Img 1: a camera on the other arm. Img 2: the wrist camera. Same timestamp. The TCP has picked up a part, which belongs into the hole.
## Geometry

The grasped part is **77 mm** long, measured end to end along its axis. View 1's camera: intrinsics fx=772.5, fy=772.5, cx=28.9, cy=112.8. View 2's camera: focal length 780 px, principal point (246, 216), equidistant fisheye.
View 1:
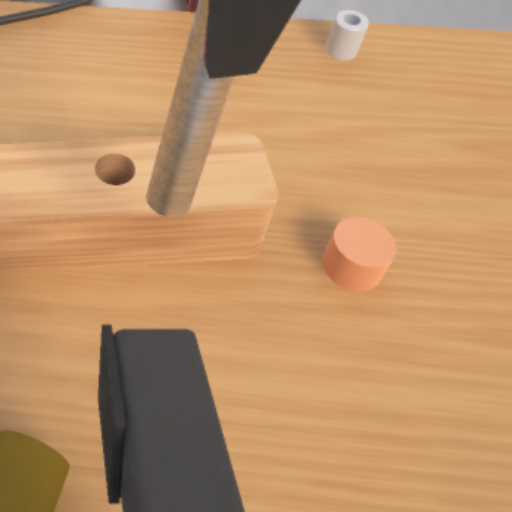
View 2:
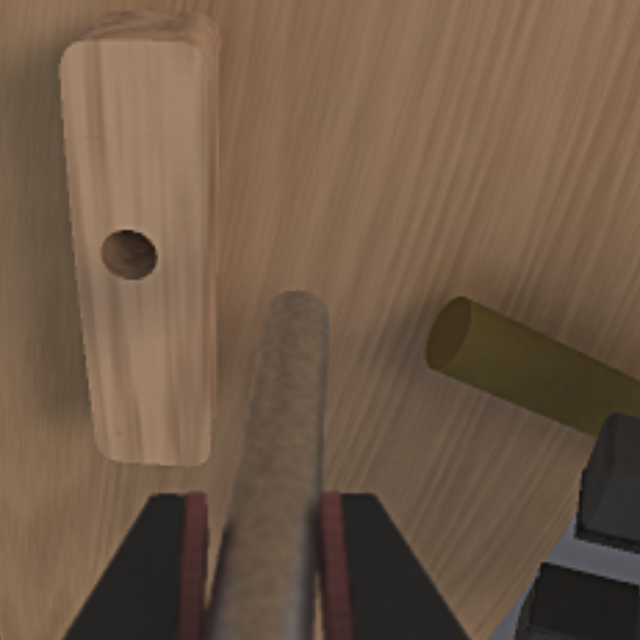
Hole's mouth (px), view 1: (115, 169)
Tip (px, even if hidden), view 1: (167, 203)
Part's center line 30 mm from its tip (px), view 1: (195, 110)
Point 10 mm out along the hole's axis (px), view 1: (116, 147)
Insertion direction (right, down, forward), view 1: [0.03, 0.68, 0.74]
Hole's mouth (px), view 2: (129, 255)
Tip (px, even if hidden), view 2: (297, 315)
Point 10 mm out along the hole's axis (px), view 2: (120, 280)
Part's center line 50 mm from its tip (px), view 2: (273, 519)
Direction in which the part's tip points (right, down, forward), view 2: [0.11, -0.35, 0.93]
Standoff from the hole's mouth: 29.3 mm
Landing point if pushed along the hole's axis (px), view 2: (296, 233)
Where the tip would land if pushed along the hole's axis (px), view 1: (155, 268)
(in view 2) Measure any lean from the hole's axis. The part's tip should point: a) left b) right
a
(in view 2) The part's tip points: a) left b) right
b
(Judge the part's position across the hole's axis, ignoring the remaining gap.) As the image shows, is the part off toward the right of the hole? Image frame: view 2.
Yes
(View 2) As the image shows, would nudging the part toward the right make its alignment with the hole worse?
Yes
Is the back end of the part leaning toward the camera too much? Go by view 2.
Yes
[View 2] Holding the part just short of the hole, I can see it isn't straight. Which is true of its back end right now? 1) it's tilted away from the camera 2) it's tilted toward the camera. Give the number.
2
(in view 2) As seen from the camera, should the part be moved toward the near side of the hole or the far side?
far
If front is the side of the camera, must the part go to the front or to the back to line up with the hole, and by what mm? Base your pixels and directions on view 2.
To the back, 12.0 mm.
